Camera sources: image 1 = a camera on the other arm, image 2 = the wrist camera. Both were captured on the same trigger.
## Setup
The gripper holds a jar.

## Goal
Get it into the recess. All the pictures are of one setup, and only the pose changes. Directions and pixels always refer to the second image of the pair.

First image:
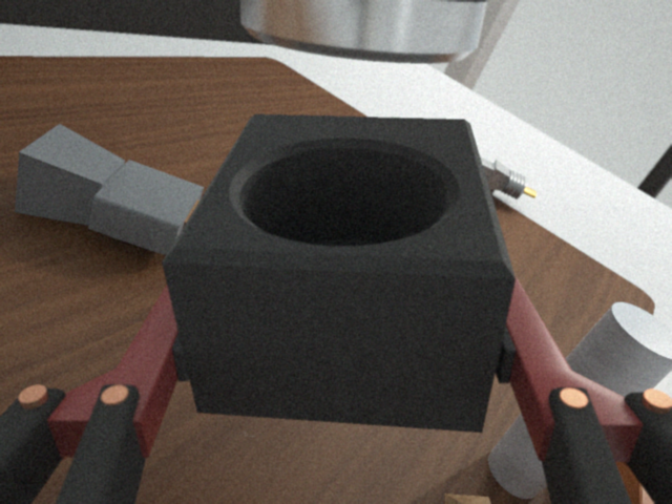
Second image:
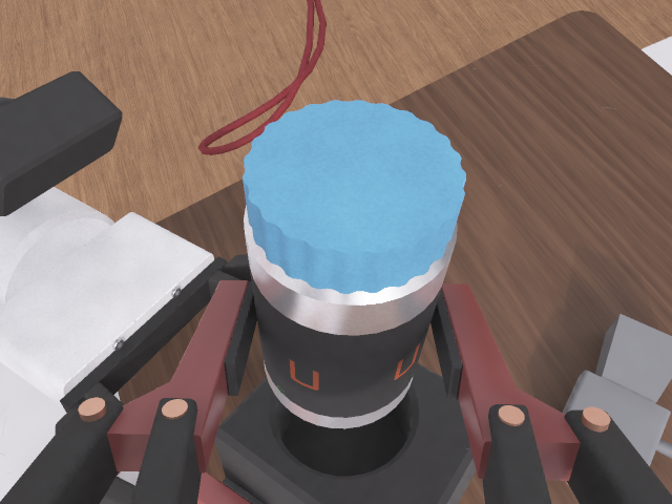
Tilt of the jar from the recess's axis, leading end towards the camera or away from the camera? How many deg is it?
8° away

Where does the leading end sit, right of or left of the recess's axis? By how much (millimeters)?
1.6 mm left

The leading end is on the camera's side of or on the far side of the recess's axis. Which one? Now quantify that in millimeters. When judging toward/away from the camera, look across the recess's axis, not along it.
2.4 mm to the camera's side

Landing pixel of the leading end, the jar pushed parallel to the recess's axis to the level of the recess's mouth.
[339, 411]

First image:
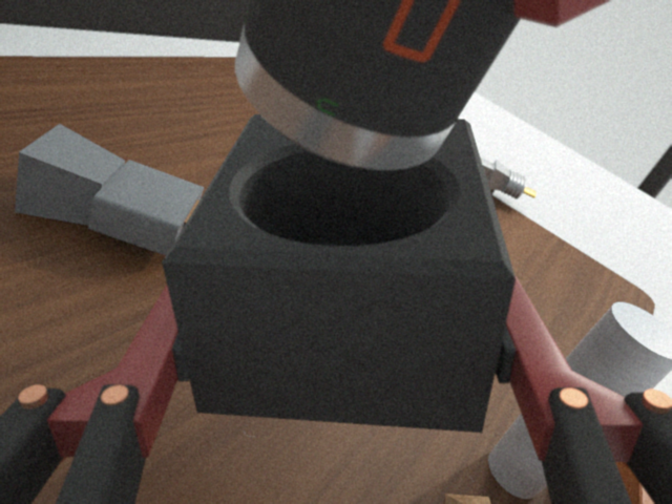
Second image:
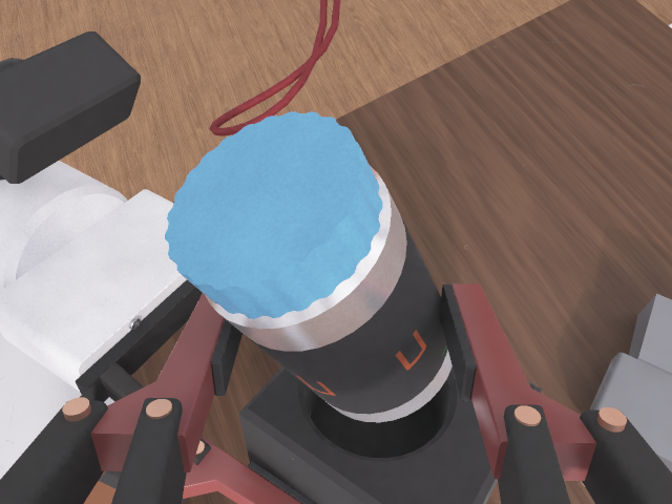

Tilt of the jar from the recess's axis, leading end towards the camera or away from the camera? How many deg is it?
15° away

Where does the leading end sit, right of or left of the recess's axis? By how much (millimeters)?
0.7 mm right

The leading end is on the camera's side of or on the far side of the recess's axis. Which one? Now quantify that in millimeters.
0.4 mm to the far side

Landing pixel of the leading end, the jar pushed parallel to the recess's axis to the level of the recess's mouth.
[379, 384]

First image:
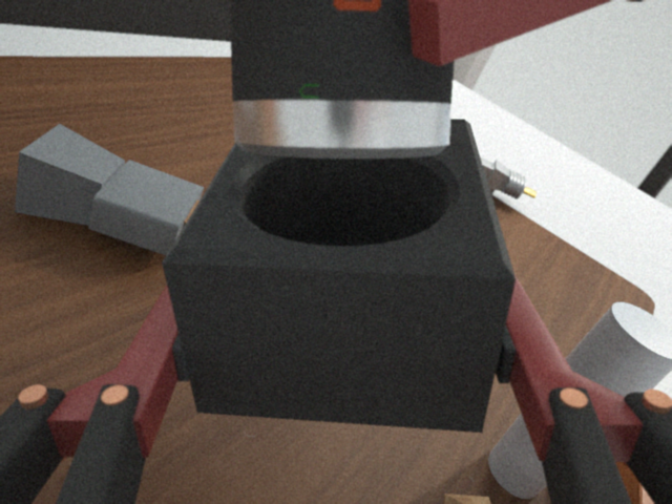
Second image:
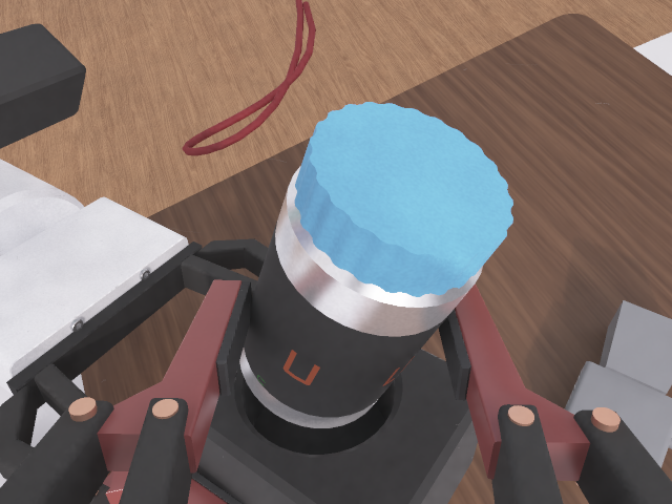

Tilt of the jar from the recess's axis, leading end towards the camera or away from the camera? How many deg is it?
13° away

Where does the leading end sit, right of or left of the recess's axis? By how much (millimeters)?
1.6 mm left

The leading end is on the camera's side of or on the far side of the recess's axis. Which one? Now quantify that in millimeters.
1.8 mm to the far side

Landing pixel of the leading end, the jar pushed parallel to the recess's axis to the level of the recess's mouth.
[313, 376]
